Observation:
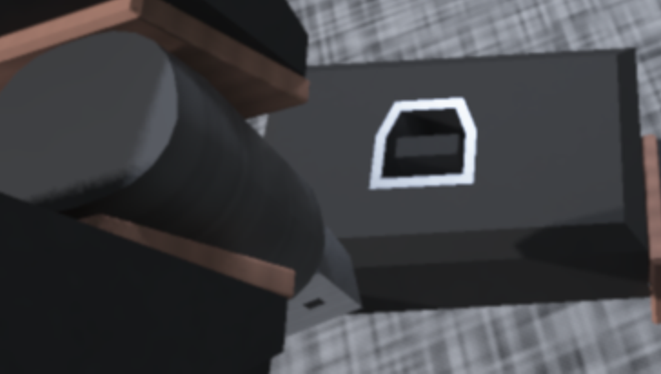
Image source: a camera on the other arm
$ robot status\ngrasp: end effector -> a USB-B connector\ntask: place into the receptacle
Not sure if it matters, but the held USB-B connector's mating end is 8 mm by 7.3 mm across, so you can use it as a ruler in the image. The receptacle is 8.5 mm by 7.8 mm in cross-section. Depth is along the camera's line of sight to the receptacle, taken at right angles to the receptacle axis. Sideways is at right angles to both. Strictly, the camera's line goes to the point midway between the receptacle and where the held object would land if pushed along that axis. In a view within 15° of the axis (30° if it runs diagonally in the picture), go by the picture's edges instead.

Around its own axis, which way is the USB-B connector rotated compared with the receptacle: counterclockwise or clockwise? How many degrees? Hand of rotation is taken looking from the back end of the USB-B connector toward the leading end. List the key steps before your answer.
Across its leading end, its midline runs from (256, 302) to (352, 264)
Matched to the receptacle, that would run from (256, 286) to (353, 280)
So it's rolled about 19° counterclockwise
Answer: 19 degrees counterclockwise
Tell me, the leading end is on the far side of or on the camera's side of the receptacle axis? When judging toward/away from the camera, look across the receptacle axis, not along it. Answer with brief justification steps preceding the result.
Leading end at (304, 283), receptacle at (425, 142)
Gap along the axis ≈ 12.5 mm
Pushed straight in, it lands at (344, 330)
Its miss has a component of 114.2 px towards the camera
Scale that way ≈ 9.25 px/mm
Offset = 114.2 / 9.25 = 12.3 mm
Answer: camera's side
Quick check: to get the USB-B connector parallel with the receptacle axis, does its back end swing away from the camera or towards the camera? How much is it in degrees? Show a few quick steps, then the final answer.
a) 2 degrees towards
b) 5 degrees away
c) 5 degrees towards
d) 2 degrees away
Leading end at (304, 283)
30 mm back along its center line: (139, 159)
If it were straight, that would be at (155, 105)
The difference has a component of 38.5 px towards the camera
At about 14.04 px/mm, that's 38.5 / 14.04 = 2.7 mm
Its back end leans asin(2.7 / 30) = 5° that way, so its leading end points away from the camera
Answer: b
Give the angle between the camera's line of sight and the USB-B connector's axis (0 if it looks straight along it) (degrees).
23
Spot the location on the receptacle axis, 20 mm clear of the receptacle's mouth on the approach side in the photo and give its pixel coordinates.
(381, 37)
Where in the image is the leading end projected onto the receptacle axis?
(399, 81)
